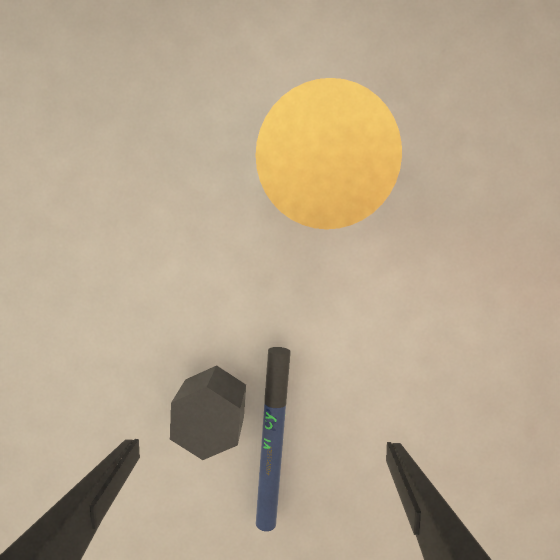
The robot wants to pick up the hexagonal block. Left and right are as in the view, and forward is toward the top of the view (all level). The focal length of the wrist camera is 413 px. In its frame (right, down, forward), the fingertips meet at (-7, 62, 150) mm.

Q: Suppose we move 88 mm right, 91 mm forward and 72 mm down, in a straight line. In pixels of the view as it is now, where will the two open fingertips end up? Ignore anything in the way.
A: (355, 200) and (539, 200)

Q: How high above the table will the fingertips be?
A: 80 mm

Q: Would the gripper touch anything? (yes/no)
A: yes

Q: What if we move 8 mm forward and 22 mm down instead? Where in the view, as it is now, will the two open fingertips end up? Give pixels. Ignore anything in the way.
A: (157, 398) and (374, 401)

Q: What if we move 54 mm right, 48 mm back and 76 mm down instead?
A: (287, 450) and (448, 452)

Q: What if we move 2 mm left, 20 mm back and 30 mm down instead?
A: (162, 450) and (364, 453)
